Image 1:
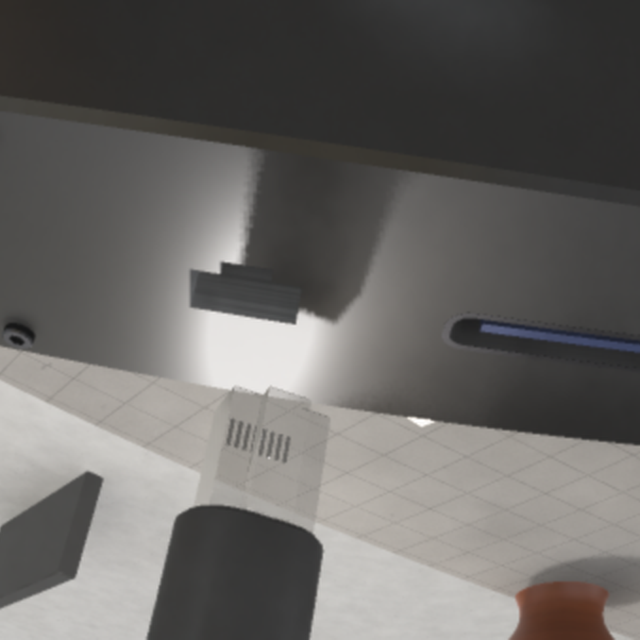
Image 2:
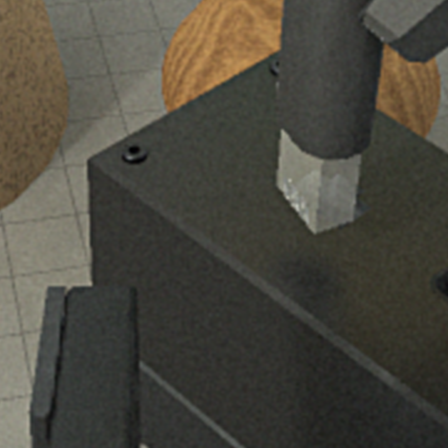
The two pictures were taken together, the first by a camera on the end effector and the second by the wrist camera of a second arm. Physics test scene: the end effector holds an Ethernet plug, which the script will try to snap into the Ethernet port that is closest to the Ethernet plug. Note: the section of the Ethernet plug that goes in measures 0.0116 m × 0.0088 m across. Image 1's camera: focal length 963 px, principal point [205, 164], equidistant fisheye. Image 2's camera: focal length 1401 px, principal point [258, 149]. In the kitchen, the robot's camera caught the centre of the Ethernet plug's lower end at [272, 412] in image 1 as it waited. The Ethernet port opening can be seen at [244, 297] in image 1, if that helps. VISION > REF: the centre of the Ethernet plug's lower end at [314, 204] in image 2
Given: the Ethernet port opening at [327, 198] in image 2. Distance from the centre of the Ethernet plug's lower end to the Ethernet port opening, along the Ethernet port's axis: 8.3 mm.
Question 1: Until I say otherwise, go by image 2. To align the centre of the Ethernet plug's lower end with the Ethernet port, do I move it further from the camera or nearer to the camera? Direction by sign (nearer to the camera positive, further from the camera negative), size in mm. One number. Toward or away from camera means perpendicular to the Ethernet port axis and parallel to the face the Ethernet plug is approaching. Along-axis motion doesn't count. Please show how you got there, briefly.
Image 2: leading end at [314, 204], Ethernet port at [327, 198]
Image 1: leading end at [272, 412], Ethernet port at [244, 297]
Let g be the gap along the axis, d the offset away from image 2's camera, and s the offset to the right in image 2
s ≈ -2.0 mm
In image 2 it looks -1.0 mm out along the axis: 0.74 g + 0.67 d = -1.0
In image 1 it looks 12.1 mm out along the axis: 0.81 g - 0.43 d - 0.4 s = 12.1
Solving: g = 8.3 mm, d = -10.7 mm
Answer: -10.7
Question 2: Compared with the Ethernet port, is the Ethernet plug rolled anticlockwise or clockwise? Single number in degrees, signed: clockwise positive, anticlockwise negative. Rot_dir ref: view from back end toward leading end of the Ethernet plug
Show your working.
Across its leading end, its midline runs from [288, 212] to [339, 196]
Matched to the Ethernet port, that would run from [294, 217] to [334, 191]
So it's rolled about 18° clockwise
Answer: 18
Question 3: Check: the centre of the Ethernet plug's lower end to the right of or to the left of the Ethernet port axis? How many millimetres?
left, 2.0 mm
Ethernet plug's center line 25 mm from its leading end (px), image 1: [232, 620]
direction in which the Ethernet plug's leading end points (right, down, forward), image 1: [0.19, -0.70, 0.68]
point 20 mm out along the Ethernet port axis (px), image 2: [338, 100]
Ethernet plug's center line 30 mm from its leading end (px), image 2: [331, 42]
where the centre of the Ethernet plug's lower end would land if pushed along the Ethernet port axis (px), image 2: [310, 244]
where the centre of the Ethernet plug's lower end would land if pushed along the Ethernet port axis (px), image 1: [283, 352]
